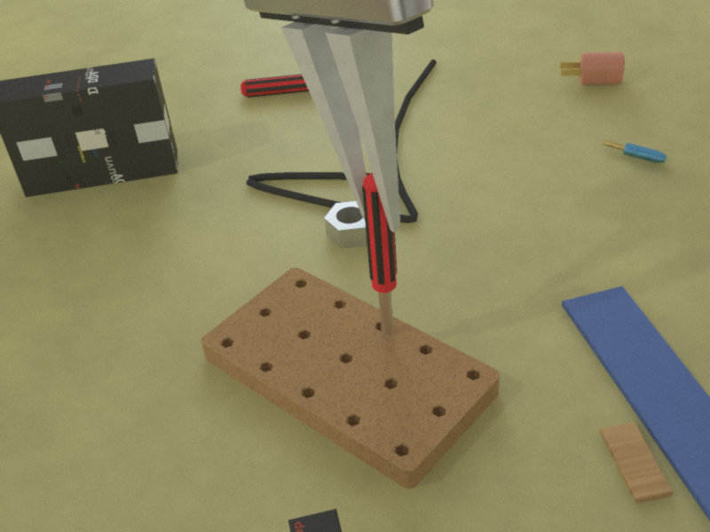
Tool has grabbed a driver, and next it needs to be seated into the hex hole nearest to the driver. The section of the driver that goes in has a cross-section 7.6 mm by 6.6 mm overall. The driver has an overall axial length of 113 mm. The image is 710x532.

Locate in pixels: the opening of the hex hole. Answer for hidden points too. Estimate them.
(381, 325)

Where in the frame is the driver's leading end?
(387, 329)

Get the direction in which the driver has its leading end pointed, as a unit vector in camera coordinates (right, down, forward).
[0.08, 0.76, 0.65]

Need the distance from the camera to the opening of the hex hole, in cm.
53.7 cm

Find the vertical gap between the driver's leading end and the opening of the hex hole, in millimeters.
2 mm

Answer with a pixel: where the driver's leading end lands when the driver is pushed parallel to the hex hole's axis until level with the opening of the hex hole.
(387, 332)

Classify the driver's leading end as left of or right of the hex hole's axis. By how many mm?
Right, 4 mm

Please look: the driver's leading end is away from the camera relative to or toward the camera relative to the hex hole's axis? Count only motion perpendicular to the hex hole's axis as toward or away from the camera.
Toward

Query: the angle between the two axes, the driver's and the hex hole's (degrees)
0°
